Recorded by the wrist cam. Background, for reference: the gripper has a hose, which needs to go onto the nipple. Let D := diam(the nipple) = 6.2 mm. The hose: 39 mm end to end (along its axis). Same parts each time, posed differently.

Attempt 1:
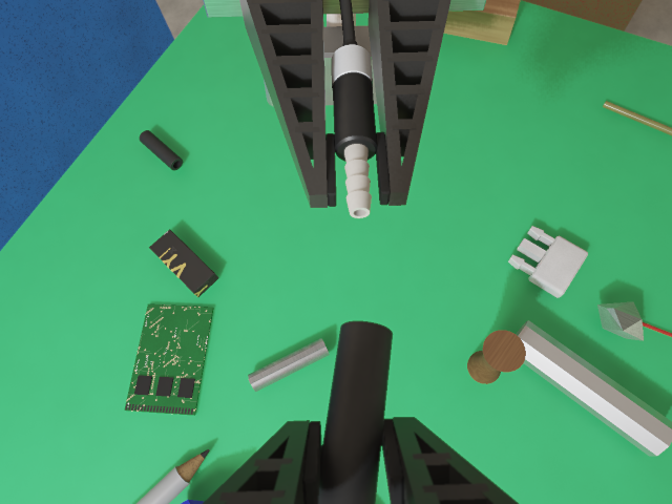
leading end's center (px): (366, 329)
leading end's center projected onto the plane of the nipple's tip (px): (359, 209)
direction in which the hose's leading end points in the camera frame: [0.15, -0.89, 0.43]
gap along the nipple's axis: 29.7 mm

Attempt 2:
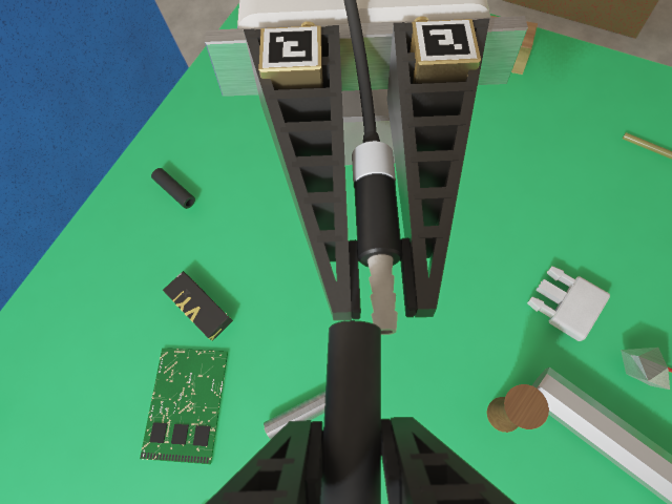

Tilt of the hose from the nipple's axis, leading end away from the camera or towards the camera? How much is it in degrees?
away, 1°
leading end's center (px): (354, 328)
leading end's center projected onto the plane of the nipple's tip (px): (354, 320)
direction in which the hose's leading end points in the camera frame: [0.04, -0.89, 0.45]
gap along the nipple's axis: 1.9 mm
